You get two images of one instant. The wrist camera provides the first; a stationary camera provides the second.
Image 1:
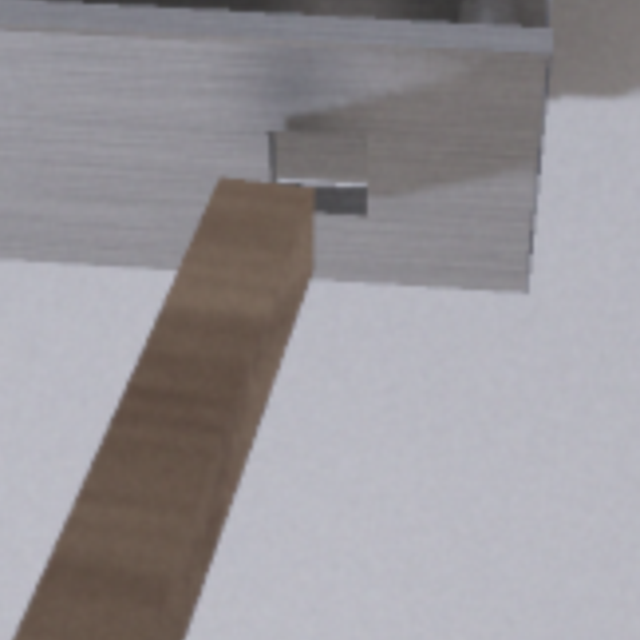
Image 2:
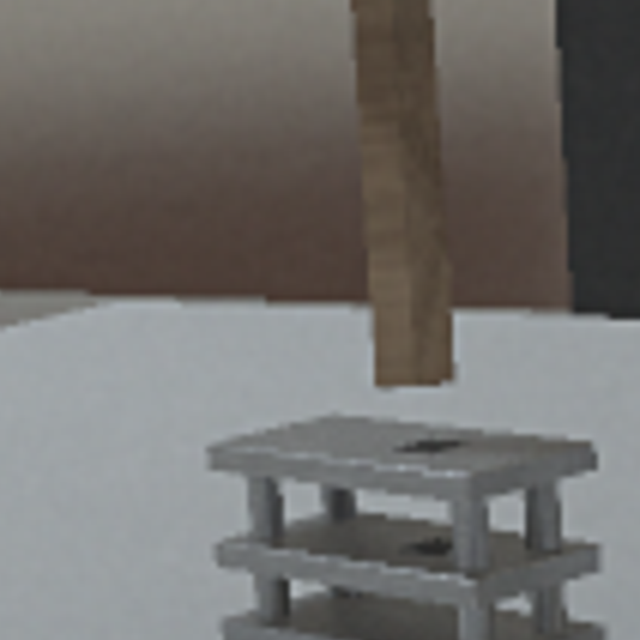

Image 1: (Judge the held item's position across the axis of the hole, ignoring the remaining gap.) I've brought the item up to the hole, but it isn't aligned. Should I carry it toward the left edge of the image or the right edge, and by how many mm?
The right edge, 3.4 mm
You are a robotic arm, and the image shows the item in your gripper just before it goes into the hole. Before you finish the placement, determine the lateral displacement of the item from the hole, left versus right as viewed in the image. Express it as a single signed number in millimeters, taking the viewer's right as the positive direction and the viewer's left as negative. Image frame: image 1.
-3.4 mm
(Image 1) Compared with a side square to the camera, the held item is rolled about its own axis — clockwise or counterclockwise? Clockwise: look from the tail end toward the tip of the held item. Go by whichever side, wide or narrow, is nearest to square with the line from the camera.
counterclockwise
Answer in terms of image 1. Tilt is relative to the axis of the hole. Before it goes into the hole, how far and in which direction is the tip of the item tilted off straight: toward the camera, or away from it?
4° away from the camera
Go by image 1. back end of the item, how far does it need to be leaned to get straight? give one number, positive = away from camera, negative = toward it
+4°
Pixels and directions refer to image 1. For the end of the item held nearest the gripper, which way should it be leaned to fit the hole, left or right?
right
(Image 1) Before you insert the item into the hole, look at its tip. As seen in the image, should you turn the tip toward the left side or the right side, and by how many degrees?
The left side, 6 degrees
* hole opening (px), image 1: (318, 174)
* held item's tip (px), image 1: (268, 221)
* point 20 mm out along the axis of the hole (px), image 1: (289, 334)
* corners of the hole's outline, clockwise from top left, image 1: (267, 130), (367, 136), (367, 216), (271, 210)
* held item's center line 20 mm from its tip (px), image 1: (208, 373)
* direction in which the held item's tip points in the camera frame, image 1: [0.18, -0.69, 0.70]
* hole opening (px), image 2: (430, 446)
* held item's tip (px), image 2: (415, 385)
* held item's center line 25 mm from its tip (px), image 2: (404, 204)
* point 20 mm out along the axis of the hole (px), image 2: (420, 302)
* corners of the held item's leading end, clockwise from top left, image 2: (375, 388), (415, 384), (455, 383), (415, 387)
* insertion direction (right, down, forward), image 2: [0.07, 0.97, 0.24]
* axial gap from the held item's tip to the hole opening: 8.1 mm
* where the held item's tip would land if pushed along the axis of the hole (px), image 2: (419, 443)
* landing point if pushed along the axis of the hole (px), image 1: (281, 161)
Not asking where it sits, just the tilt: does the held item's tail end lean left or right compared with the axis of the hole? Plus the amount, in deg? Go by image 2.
0 degrees
